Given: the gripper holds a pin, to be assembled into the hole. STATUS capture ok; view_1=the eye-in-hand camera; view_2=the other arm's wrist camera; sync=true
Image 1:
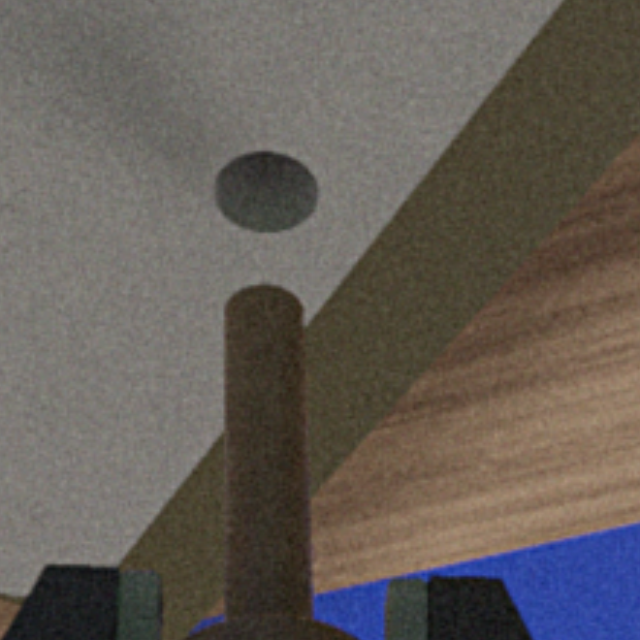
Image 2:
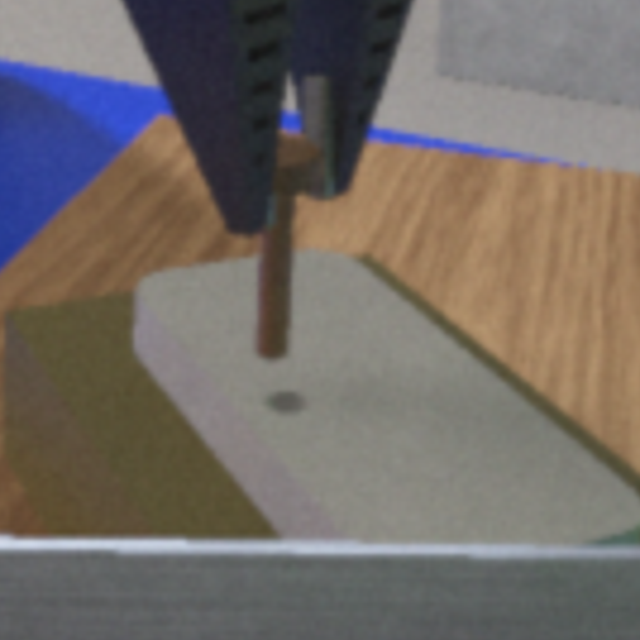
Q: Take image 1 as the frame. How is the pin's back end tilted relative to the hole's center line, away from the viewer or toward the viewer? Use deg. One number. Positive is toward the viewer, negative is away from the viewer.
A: 1

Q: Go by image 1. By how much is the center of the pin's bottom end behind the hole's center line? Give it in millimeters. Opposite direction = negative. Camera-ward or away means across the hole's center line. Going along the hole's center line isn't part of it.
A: 3.7

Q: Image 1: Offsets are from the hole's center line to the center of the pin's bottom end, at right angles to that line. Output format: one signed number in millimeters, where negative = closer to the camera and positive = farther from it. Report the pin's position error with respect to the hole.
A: 3.7

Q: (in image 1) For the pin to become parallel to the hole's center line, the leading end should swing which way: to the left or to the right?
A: Right

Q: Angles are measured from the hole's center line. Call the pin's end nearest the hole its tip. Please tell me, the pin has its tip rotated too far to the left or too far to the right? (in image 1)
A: Too far to the left.
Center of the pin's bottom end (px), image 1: (263, 309)
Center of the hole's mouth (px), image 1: (266, 193)
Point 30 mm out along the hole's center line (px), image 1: (254, 538)
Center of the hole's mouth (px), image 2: (287, 402)
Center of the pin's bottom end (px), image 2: (272, 353)
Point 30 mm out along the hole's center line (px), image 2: (296, 230)
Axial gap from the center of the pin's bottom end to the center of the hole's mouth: 7.5 mm
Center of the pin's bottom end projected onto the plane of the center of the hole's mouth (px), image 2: (270, 395)
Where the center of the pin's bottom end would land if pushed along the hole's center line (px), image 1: (266, 232)

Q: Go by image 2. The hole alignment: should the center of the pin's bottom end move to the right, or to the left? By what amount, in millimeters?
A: Right, 3.0 mm

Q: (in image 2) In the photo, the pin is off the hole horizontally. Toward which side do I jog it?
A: The right side
